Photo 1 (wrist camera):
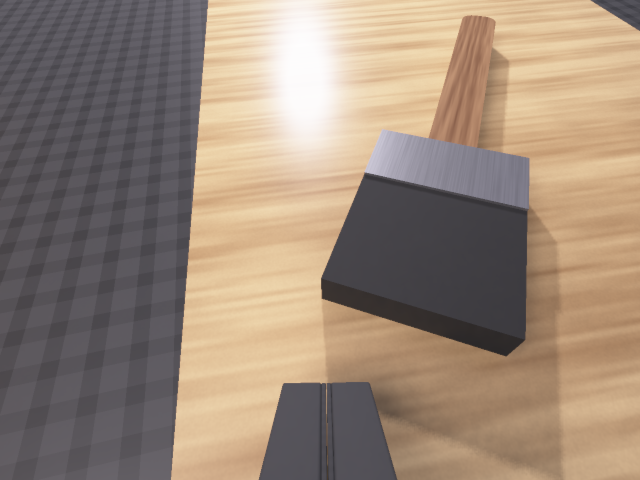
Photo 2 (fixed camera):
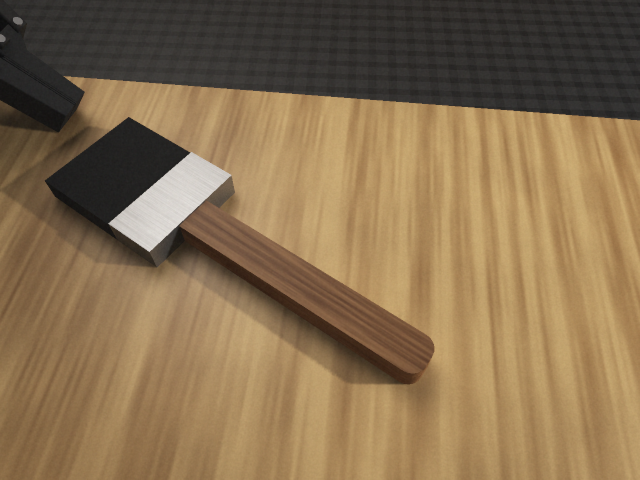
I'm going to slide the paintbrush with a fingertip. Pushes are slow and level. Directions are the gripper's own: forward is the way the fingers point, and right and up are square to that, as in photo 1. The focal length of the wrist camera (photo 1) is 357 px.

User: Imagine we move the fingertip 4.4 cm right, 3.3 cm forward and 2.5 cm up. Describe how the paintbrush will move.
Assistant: It slides, and turns counterclockwise by about 10° (seen from above).
